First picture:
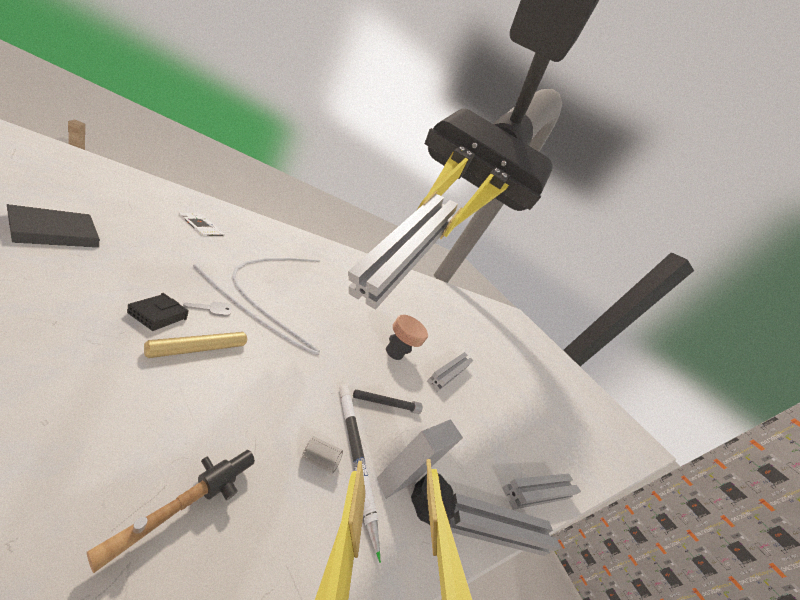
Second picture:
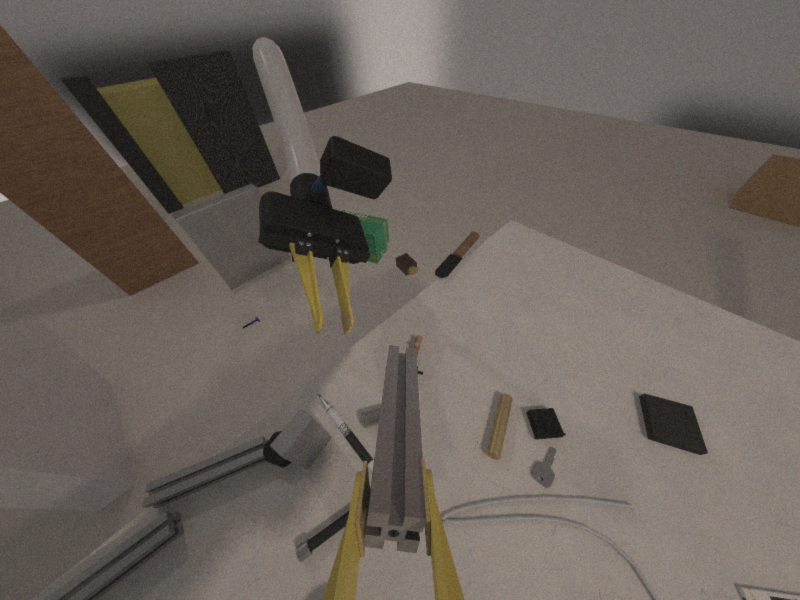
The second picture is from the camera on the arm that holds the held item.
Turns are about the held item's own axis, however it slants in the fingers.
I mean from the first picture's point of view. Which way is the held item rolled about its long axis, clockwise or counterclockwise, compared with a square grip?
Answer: Counterclockwise
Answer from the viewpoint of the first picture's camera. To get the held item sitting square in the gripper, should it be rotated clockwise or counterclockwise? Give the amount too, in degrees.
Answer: Clockwise, 10.6°
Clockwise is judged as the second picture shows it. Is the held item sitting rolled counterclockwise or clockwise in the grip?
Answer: Clockwise
